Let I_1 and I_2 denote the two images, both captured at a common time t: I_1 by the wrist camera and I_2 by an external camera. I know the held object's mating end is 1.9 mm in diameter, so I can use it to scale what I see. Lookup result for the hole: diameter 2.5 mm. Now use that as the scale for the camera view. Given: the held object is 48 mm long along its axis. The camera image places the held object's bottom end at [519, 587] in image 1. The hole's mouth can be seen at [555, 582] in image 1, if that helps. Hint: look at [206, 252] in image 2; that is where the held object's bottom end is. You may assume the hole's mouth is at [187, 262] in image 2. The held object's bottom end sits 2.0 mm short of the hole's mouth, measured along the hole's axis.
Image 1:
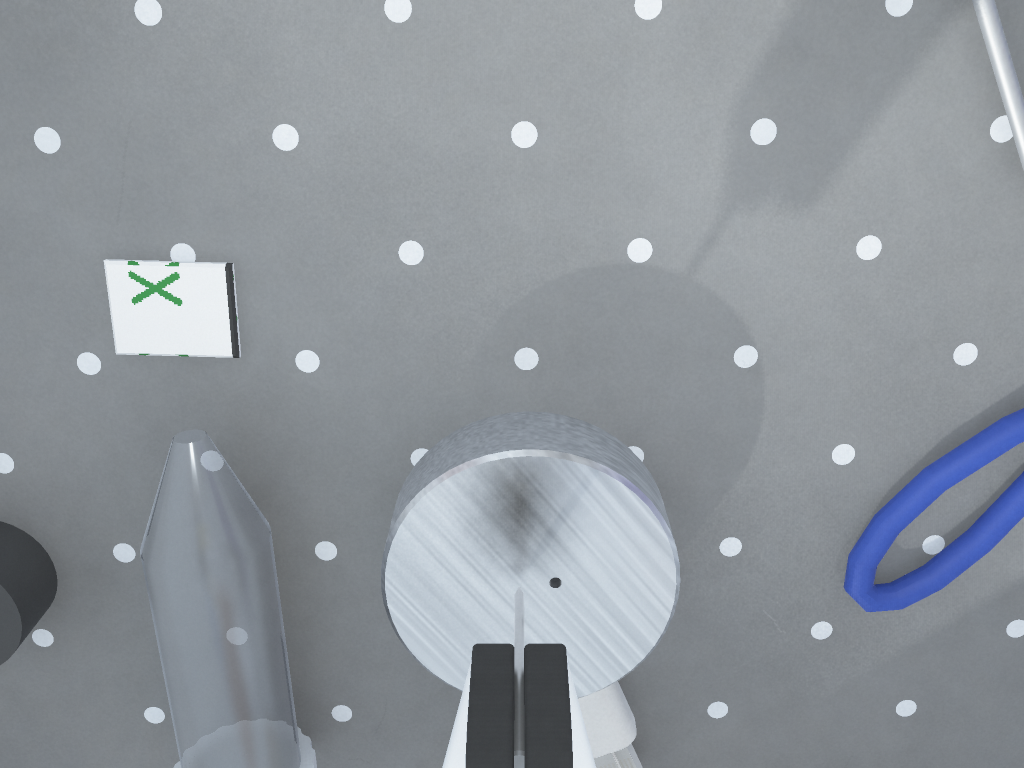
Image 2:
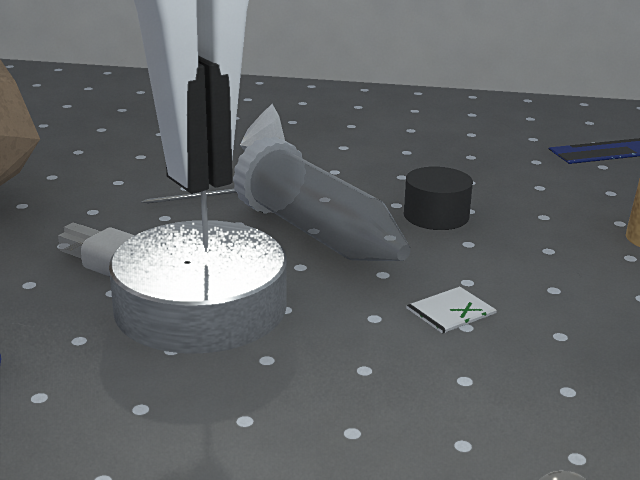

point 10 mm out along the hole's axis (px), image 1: [557, 612]
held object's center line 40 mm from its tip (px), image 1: [519, 728]
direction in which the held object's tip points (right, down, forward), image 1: [0.00, -0.37, 0.93]
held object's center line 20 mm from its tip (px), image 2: [203, 199]
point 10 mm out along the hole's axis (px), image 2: [185, 236]
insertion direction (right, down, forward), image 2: [-0.02, 0.89, 0.46]
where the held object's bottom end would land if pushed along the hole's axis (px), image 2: [206, 257]
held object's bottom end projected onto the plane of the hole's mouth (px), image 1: [519, 581]
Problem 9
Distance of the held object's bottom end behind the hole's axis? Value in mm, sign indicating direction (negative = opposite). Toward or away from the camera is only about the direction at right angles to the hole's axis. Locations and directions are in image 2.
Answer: 3.1
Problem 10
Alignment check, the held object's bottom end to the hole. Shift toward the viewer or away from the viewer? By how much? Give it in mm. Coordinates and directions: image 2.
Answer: toward, 3.1 mm
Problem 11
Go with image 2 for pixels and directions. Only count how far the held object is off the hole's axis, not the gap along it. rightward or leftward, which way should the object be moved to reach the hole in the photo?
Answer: leftward
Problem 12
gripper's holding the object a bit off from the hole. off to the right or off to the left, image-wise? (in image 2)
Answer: to the right
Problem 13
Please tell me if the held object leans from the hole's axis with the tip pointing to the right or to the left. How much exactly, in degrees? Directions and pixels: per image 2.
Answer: 0°
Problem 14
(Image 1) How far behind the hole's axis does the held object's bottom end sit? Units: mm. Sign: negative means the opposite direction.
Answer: -0.5
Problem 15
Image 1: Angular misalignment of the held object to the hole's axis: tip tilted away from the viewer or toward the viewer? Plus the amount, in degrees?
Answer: 0°
